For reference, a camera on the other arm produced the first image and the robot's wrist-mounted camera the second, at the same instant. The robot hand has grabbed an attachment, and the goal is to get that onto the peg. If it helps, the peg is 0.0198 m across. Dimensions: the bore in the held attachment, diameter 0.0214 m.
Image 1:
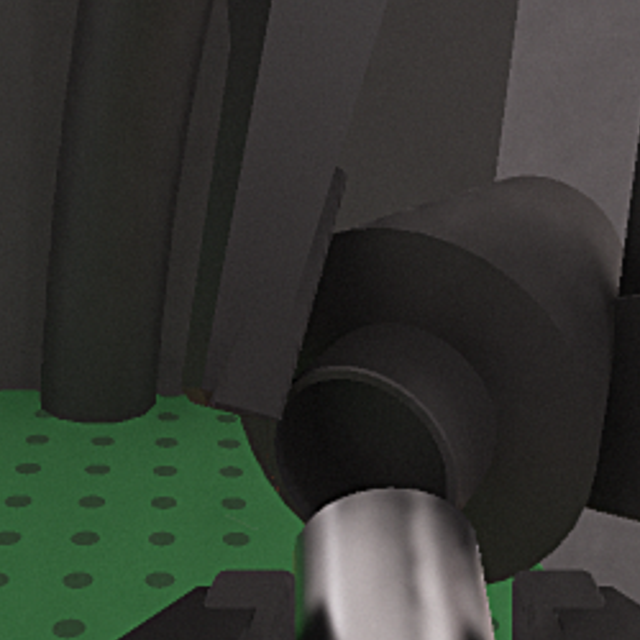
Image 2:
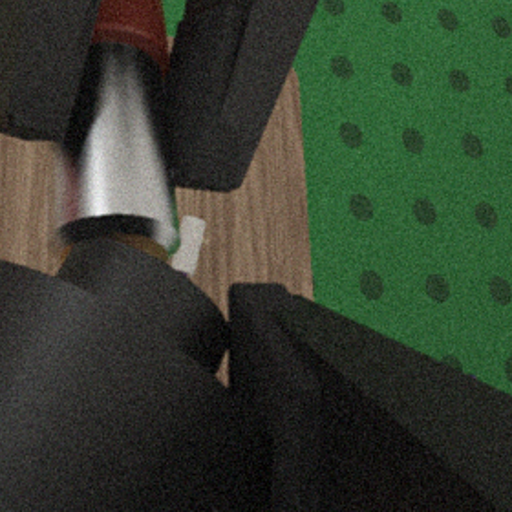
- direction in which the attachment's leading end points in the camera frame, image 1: [-0.40, 0.28, -0.87]
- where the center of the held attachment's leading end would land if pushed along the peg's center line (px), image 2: (144, 248)

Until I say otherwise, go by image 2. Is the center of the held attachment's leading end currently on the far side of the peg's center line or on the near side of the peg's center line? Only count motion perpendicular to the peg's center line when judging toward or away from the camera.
near side

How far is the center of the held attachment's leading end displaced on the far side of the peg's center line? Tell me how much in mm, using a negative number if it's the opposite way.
-2.7

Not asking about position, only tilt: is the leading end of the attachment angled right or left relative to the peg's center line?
right

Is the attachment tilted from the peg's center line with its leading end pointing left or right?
right
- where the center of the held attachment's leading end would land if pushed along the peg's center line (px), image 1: (360, 512)
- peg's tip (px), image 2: (114, 257)
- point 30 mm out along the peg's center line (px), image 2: (126, 495)
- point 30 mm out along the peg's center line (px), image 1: (369, 364)
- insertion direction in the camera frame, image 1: [0.08, 0.51, -0.86]
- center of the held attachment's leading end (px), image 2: (148, 294)

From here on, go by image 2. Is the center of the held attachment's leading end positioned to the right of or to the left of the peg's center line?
right
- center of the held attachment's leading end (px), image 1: (358, 466)
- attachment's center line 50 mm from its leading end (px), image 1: (499, 304)
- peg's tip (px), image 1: (384, 540)
